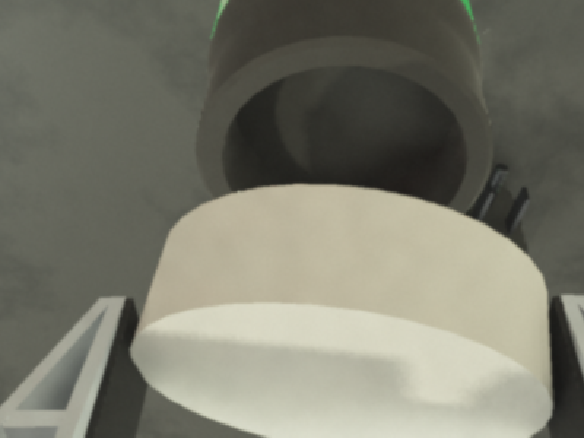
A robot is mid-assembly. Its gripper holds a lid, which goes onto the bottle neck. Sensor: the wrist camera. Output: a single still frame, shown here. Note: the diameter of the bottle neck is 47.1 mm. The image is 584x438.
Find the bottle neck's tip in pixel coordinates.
(345, 165)
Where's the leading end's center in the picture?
(352, 288)
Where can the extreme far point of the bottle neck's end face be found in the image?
(345, 259)
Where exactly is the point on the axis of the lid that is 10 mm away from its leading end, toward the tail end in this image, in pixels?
(342, 363)
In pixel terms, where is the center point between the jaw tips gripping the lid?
(344, 332)
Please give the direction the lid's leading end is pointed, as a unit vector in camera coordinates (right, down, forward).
[0.12, -0.75, 0.65]
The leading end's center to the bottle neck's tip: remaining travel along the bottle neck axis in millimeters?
22.7 mm
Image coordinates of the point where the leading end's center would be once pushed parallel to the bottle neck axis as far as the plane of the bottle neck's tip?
(351, 171)
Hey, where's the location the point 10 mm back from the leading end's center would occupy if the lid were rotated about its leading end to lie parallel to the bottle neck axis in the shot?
(353, 356)
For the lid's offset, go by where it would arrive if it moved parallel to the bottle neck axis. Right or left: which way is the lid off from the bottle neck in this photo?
It's off to the right.
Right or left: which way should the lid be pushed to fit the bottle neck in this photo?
It should be pushed to the left.
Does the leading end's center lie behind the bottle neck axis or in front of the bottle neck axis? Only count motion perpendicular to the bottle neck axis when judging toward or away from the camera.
behind
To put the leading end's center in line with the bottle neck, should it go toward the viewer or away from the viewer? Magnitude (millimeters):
toward, 1.2 mm
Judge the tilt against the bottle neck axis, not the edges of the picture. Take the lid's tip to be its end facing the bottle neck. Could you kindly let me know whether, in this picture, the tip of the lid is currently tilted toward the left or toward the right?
The tip is tilted toward the right.
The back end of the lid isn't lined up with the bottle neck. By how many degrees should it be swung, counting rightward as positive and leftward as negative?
+7.7°
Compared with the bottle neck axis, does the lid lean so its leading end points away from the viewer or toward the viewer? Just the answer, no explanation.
toward
